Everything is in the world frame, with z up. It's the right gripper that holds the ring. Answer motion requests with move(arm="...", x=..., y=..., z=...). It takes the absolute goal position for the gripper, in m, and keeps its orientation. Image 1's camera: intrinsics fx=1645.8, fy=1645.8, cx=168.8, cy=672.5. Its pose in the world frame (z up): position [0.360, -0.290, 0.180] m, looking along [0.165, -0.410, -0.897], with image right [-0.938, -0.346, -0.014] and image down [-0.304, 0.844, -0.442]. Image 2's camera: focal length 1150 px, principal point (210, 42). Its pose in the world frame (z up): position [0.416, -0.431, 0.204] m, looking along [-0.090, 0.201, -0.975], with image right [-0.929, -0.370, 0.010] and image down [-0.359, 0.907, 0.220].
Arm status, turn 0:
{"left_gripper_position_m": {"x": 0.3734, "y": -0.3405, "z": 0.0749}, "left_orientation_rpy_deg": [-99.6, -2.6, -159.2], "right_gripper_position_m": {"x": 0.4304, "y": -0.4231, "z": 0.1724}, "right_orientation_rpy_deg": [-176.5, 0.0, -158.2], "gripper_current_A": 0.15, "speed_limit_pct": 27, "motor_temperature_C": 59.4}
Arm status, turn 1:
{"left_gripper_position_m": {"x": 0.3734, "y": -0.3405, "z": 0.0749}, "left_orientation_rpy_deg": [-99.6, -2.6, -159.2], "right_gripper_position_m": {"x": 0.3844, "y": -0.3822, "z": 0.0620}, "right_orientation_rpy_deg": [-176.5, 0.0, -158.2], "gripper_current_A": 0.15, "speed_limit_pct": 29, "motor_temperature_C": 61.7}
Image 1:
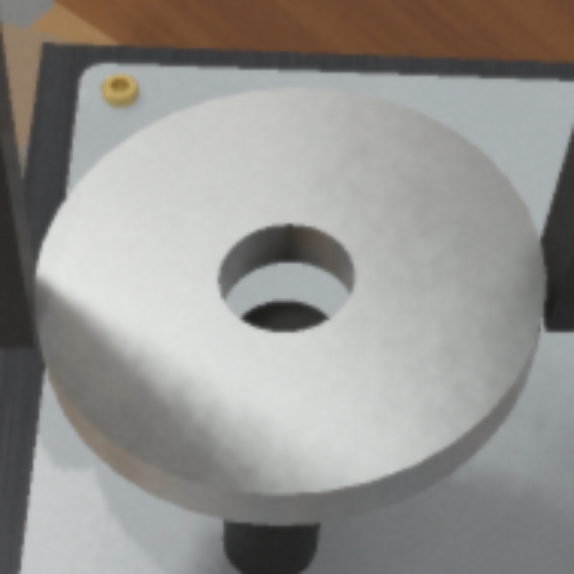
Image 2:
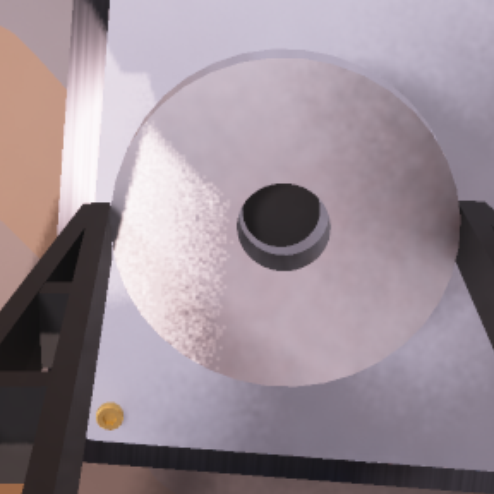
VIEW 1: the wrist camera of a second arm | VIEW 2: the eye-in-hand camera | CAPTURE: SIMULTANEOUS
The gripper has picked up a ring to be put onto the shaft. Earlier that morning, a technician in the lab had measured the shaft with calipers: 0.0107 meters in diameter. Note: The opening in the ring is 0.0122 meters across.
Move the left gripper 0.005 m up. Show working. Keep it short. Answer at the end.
Now at {"x": 0.3734, "y": -0.3405, "z": 0.0749}
Move by {"x": 0.0000, "y": 0.0000, "z": 0.0050}
x: 0.3734 + 0.0000 = 0.3734
y: -0.3405 + 0.0000 = -0.3405
z: 0.0749 + 0.0050 = 0.0799
Final answer: move(arm="left", x=0.3734, y=-0.3405, z=0.0799)
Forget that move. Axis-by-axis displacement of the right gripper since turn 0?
{"x": -0.0460, "y": 0.0409, "z": -0.1104}
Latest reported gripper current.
0.15 A
